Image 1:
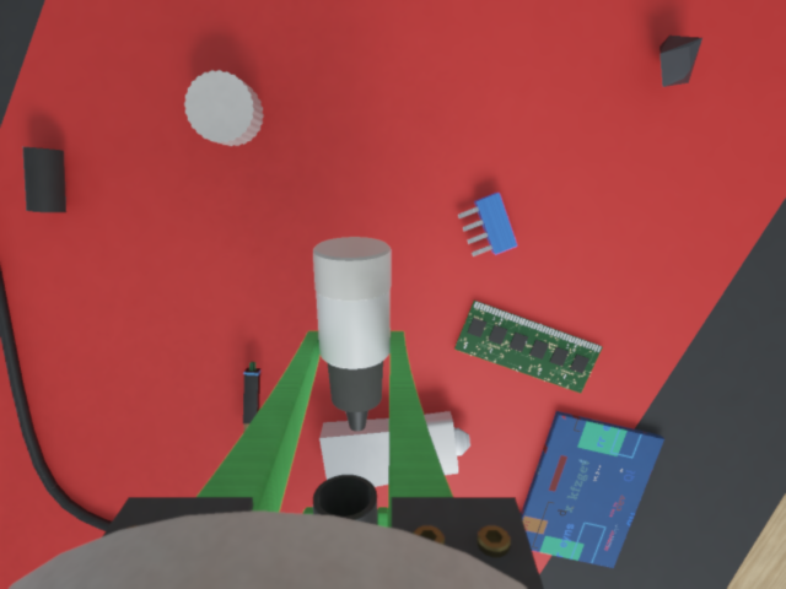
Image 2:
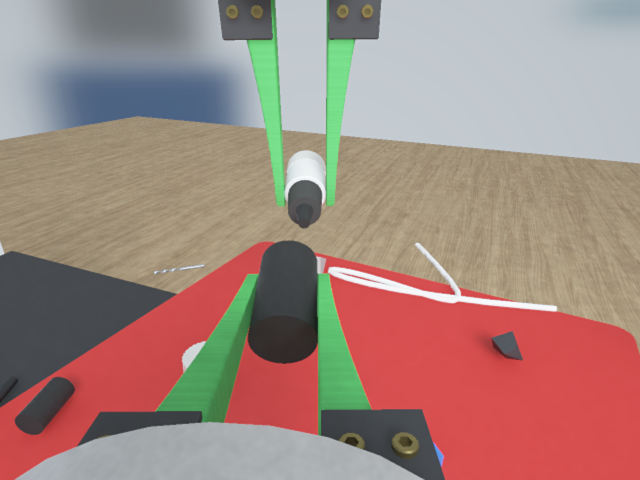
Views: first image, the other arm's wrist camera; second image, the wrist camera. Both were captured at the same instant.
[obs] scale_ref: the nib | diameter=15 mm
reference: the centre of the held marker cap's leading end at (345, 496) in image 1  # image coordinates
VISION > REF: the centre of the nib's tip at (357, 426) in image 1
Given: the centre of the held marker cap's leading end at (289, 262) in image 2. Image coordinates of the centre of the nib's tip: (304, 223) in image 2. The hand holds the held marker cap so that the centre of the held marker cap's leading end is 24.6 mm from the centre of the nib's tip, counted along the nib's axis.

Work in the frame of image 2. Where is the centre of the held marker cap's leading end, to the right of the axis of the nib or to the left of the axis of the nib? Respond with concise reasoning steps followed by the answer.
Leading end at (289, 262), nib at (304, 223)
Gap along the axis ≈ 24.6 mm
Pushed straight on, it lands at (292, 224)
Its miss has a component of 11.0 px to the left
Scale that way ≈ 2.59 px/mm
Offset = 11.0 / 2.59 = 4.2 mm
Final answer: Left
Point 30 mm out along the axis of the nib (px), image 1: (360, 510)
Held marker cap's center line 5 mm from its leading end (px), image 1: (345, 509)
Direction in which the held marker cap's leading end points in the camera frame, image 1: [0.00, -0.93, -0.37]
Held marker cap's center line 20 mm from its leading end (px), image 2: (286, 303)
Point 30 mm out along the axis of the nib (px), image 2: (301, 272)
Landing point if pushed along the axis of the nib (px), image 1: (341, 426)
